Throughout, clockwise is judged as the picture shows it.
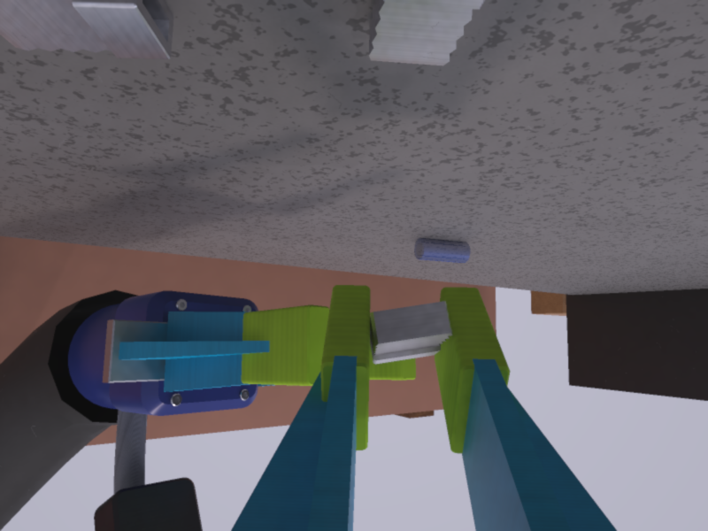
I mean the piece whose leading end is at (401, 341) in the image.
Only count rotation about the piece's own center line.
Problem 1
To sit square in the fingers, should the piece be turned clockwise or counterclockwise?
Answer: Clockwise
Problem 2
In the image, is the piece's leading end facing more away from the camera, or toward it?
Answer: Away
